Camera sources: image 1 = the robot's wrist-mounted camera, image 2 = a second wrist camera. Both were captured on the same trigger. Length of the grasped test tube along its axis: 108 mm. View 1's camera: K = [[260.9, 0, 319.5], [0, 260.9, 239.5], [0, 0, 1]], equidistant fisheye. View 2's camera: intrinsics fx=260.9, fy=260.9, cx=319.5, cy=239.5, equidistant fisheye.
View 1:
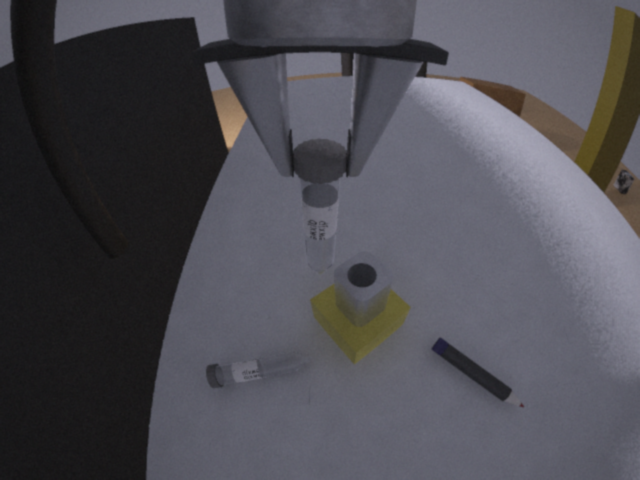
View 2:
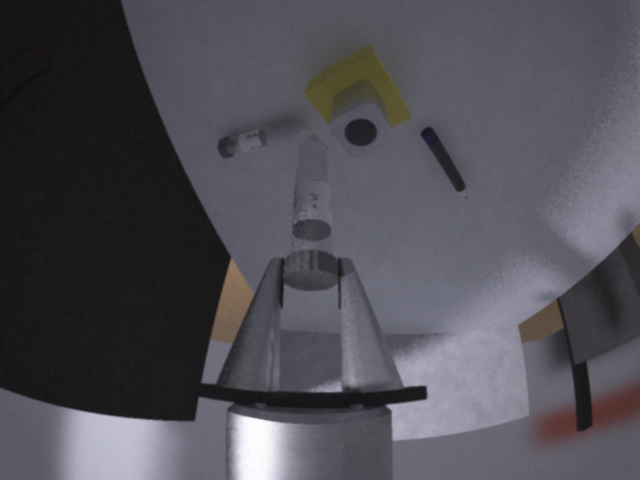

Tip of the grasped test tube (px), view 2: [314, 137]
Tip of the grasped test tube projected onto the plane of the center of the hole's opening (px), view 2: [315, 131]
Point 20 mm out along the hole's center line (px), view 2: [362, 147]
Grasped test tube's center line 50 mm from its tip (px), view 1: [320, 230]
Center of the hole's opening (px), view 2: [360, 132]

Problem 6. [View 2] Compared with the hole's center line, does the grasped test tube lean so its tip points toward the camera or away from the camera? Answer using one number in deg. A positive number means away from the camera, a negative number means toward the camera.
-4

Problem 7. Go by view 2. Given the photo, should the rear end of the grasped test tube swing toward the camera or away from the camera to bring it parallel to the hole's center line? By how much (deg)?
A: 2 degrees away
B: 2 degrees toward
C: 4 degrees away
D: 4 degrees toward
D
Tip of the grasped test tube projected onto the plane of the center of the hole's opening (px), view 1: [320, 277]
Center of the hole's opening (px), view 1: [362, 274]
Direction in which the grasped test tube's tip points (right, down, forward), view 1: [0.00, 0.62, 0.79]
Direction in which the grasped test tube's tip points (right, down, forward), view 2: [0.00, -0.85, 0.53]

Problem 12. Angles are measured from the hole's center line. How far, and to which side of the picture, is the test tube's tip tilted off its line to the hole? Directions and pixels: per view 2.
4° to the left
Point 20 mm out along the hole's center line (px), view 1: [363, 259]
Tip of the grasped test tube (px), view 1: [320, 271]
